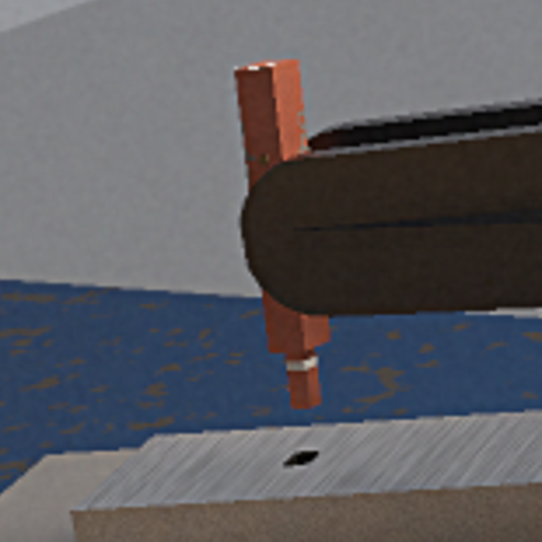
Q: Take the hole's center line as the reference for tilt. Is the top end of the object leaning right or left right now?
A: Right

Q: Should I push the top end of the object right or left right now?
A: Left

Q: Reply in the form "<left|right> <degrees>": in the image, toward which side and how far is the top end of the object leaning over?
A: right 3

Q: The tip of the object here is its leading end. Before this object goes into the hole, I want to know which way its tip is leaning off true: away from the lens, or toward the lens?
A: Toward the lens

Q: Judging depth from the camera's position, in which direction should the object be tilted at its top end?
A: Toward the camera's position

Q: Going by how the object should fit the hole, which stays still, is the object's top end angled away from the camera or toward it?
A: The top end is angled 7 degrees away from the camera.

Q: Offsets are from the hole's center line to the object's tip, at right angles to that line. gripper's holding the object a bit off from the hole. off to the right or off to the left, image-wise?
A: to the right

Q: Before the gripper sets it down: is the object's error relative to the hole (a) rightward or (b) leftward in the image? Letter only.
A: a
